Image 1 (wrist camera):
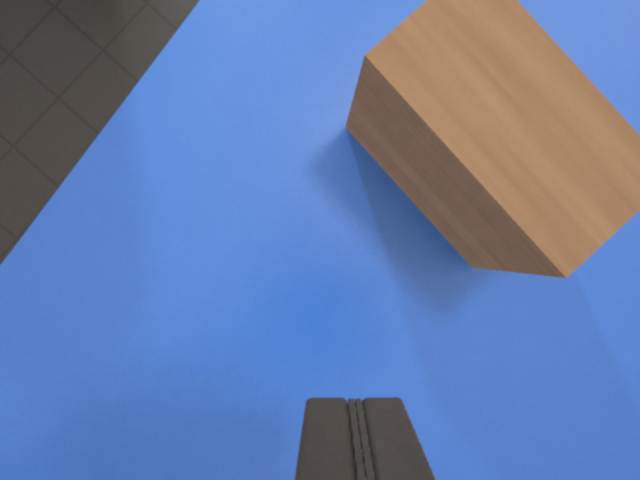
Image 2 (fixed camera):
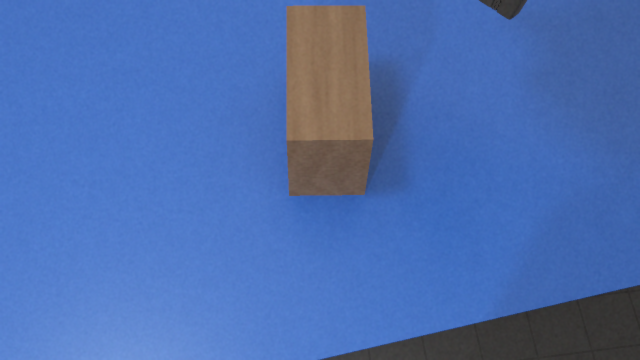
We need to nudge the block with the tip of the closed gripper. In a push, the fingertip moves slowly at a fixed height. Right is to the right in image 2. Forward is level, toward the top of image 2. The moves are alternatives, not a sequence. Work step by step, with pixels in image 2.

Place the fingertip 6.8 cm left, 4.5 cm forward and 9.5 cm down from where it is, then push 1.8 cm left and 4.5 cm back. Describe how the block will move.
Center of mass: [326, 102]
Path: [365, 40] to [340, 94]
The line of the push goes through the center of mass.
That leaves almost no lever to turn it.
Answer: It slides along with almost no turn.

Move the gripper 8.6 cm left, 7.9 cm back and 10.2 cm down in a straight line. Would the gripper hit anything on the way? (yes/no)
Path of the gripper's tip: [498, 5] to [342, 205]
Height above the table: 10.0 cm to -0.2 cm
After 10.0 cm, a finger hits the block at [368, 80].
Answer: yes
